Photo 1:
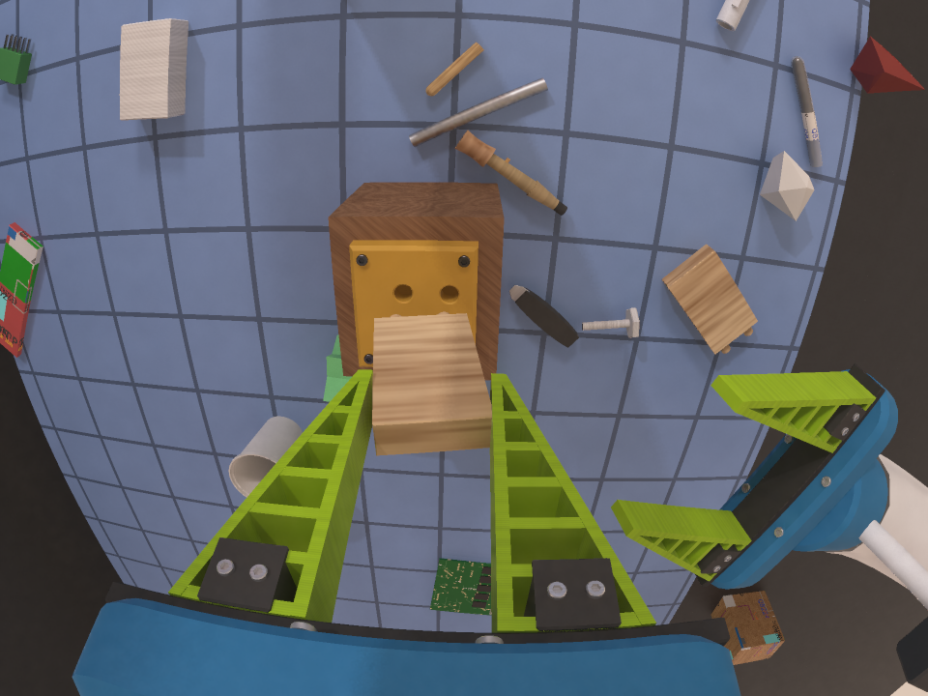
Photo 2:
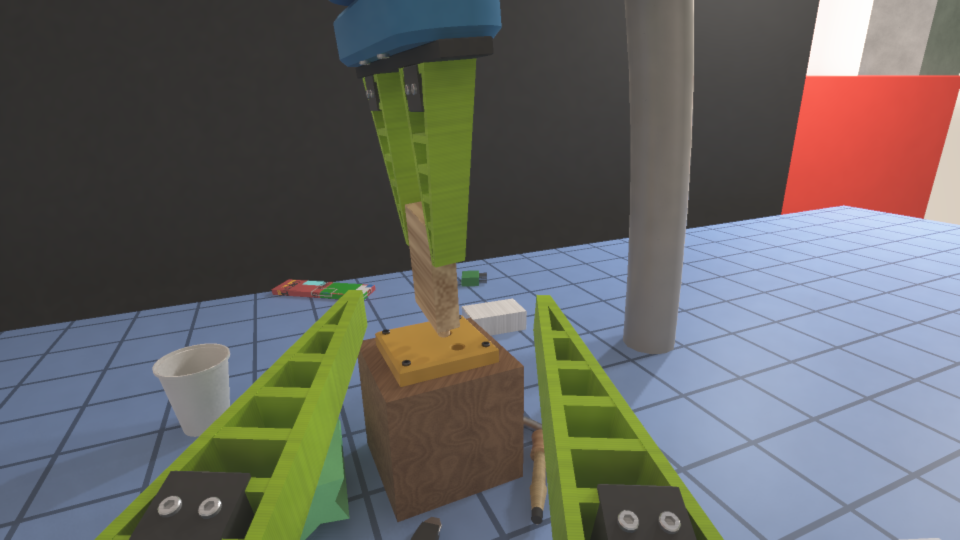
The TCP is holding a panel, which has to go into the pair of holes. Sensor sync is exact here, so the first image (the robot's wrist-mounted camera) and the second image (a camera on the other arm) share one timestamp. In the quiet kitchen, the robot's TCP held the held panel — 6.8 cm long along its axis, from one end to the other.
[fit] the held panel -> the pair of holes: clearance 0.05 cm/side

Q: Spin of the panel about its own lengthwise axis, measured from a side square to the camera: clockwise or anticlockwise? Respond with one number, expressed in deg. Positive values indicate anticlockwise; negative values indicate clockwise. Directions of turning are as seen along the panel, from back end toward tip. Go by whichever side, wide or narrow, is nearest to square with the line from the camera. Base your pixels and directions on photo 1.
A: -4

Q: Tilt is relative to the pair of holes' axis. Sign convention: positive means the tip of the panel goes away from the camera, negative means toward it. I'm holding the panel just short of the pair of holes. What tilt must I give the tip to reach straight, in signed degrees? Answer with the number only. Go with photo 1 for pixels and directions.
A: 3

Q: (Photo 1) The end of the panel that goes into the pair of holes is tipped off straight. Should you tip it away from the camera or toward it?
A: away

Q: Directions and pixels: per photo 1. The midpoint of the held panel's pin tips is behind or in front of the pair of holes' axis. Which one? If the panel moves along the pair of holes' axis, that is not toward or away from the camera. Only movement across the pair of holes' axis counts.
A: behind

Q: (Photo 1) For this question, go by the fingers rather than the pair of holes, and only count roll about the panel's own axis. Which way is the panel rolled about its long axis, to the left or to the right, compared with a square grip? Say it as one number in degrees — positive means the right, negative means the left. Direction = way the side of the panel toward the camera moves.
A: 0

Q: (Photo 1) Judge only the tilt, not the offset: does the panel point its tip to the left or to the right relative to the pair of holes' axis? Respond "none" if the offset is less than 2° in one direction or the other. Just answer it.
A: left
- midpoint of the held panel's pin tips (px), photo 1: (419, 319)
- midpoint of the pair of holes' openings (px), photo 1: (426, 294)
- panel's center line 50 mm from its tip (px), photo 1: (429, 398)
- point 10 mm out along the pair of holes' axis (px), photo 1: (423, 304)
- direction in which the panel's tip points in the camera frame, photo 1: [-0.13, -0.55, 0.82]
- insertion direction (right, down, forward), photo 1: [0.02, -0.48, 0.88]
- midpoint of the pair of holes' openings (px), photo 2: (451, 339)
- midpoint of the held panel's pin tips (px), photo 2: (437, 325)
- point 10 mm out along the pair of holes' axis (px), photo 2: (450, 323)
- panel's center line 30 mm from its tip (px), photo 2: (433, 279)
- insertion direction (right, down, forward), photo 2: [0.02, 0.95, 0.32]
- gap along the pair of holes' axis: 9.5 mm
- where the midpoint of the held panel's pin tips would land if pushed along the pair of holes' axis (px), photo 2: (438, 340)
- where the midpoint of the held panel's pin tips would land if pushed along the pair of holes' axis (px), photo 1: (422, 309)
